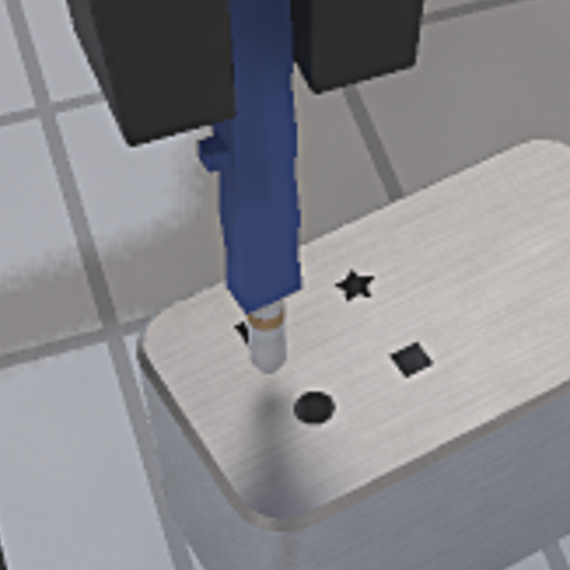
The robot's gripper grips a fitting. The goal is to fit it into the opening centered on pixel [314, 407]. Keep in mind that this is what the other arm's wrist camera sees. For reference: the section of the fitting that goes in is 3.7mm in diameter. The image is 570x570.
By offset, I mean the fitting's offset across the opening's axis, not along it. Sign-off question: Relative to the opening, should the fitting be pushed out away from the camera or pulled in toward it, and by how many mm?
In toward the camera, 3.9 mm

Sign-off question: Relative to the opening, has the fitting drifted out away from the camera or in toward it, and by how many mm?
Out away from the camera, 3.9 mm

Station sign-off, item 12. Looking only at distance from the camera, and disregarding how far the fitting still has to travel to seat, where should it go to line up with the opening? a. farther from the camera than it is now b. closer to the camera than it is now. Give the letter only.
b

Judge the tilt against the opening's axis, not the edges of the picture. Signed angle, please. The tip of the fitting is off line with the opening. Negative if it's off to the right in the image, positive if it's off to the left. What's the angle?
1.9°

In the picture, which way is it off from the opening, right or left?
left

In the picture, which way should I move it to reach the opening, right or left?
right

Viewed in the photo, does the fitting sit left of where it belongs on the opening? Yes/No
Yes
